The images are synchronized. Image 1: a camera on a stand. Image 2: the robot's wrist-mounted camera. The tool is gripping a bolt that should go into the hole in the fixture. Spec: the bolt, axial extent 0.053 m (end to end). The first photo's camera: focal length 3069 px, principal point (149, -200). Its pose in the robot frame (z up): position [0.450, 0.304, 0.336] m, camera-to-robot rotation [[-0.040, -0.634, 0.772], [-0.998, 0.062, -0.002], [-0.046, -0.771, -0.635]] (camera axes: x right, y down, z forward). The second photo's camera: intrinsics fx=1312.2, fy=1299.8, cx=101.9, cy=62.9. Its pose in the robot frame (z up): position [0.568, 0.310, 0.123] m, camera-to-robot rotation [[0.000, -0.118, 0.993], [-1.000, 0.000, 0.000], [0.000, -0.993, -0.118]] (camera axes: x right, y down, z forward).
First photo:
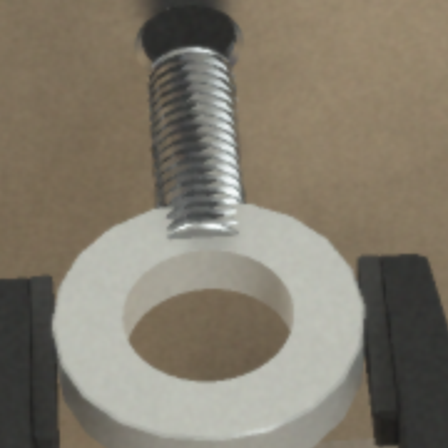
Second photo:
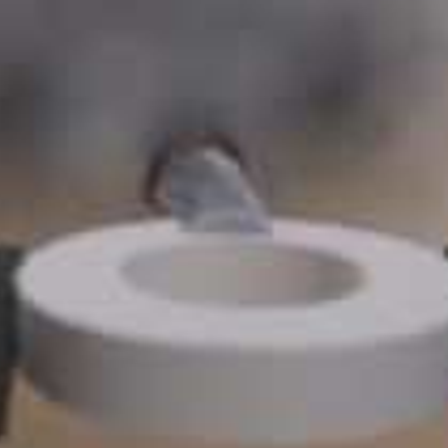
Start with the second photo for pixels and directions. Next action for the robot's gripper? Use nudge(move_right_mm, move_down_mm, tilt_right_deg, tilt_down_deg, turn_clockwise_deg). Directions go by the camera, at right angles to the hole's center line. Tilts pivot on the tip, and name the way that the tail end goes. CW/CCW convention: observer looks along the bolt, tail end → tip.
nudge(0.1, 0.0, 0, 0, 0)
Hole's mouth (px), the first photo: (189, 44)
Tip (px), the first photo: (191, 76)
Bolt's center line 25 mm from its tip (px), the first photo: (202, 243)
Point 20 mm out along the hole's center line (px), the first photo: (198, 174)
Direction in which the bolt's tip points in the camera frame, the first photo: [-0.04, -0.63, 0.77]
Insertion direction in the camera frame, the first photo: [-0.04, -0.63, 0.77]
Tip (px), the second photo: (202, 196)
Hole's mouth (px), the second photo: (199, 185)
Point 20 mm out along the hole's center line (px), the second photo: (216, 233)
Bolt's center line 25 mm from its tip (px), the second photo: (225, 264)
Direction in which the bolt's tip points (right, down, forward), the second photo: [0.00, -0.12, 0.99]
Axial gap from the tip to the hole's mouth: 5.0 mm
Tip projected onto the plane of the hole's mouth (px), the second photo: (198, 185)
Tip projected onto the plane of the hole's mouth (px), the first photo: (188, 44)
